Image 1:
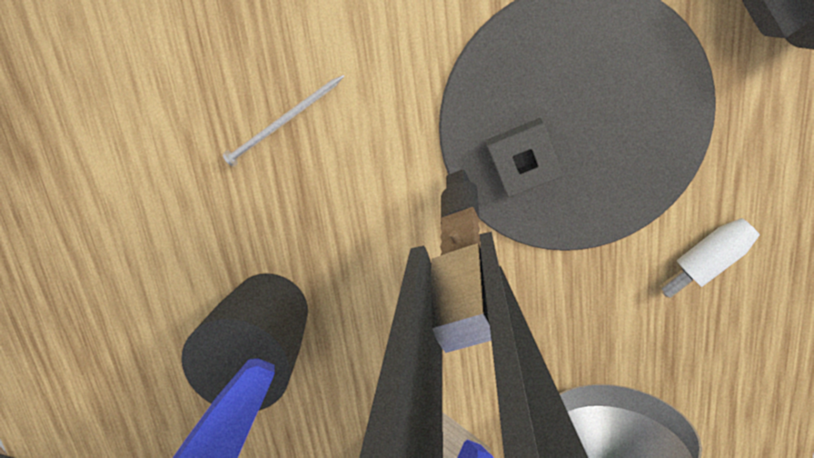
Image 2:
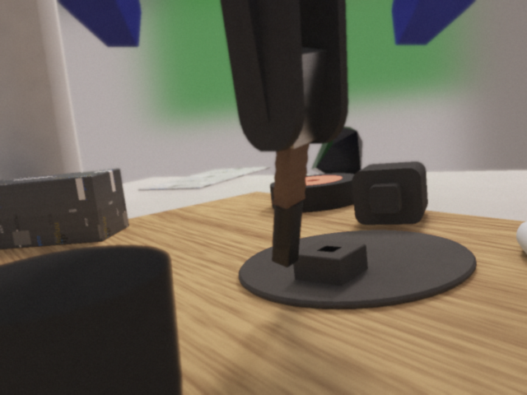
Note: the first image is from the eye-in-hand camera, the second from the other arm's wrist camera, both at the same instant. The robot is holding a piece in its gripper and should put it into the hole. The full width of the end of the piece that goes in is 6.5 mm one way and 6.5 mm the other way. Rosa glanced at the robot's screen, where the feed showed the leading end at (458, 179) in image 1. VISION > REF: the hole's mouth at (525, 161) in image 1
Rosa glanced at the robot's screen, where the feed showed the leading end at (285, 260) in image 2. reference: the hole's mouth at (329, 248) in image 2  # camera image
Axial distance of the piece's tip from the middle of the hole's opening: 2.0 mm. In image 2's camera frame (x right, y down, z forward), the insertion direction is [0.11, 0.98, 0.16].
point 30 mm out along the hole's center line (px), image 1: (538, 189)
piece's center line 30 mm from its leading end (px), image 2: (290, 173)
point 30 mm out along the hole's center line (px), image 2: (321, 164)
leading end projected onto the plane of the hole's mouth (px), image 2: (285, 266)
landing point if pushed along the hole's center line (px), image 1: (458, 177)
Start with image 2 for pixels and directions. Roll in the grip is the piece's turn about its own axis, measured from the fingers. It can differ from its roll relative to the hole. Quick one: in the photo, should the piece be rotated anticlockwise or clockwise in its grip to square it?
It should be rotated clockwise in its grip.
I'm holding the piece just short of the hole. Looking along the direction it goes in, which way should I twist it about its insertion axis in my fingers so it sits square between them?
Clockwise
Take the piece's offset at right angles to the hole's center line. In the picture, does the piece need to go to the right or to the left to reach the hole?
It needs to go to the right.
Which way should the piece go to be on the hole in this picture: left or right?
right
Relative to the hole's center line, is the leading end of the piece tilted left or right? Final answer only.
left
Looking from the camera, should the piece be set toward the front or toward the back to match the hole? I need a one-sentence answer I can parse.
It should be set toward the back.
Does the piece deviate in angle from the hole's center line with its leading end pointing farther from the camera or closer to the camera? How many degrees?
farther, 14 deg
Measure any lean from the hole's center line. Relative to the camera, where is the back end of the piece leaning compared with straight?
Toward the camera
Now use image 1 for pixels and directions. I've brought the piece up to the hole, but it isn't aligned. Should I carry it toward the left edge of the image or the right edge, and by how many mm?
The right edge, 21.9 mm
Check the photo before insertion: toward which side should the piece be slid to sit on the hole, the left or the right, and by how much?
The right, 21.9 mm
